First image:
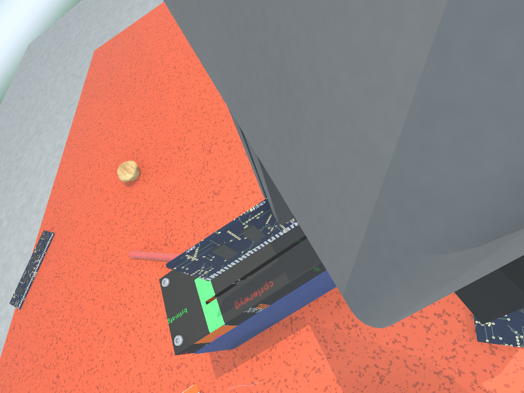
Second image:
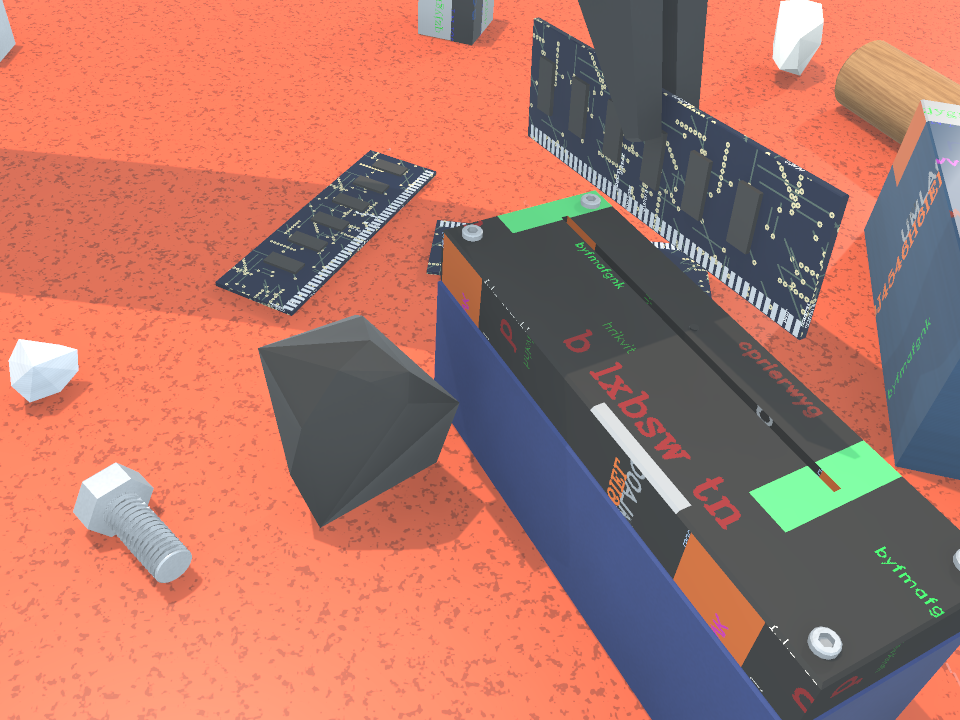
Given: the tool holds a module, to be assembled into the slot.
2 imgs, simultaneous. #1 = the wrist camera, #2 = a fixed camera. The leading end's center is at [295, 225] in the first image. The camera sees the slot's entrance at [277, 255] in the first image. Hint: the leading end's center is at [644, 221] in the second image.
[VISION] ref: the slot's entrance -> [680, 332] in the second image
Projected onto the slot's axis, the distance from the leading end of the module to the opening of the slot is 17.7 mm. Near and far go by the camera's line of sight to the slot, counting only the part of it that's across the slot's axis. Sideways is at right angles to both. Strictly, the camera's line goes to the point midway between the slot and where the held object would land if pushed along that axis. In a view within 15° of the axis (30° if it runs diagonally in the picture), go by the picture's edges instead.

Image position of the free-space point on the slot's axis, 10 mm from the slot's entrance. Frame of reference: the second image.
[690, 298]

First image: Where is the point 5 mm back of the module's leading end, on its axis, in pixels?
[292, 221]

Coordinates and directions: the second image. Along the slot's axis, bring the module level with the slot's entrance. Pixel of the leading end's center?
[630, 282]

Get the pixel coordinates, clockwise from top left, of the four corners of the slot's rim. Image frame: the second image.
[565, 221], [572, 220], [833, 480], [825, 484]

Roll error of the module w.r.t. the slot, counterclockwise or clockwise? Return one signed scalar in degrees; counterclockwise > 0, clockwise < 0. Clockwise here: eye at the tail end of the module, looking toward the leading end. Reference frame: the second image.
0

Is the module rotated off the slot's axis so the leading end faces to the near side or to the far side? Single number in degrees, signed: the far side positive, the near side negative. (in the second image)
-4

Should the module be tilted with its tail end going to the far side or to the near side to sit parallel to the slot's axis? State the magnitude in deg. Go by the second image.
Near side, 4 degrees

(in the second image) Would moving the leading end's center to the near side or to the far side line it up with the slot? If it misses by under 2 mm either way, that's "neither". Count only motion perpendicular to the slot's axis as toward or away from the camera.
Near side

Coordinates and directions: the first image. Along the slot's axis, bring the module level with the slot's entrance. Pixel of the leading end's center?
[308, 235]

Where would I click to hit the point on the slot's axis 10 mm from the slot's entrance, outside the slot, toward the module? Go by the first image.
[268, 251]

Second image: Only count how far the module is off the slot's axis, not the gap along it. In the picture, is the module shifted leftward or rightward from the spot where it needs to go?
It's shifted leftward.

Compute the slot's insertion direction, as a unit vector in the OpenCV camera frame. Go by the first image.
[0.46, 0.37, 0.81]

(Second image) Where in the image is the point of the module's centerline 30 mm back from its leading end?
[663, 91]

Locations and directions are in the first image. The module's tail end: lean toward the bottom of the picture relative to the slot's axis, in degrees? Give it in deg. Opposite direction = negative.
-5

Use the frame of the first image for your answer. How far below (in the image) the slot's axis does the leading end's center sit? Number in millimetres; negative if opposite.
-17
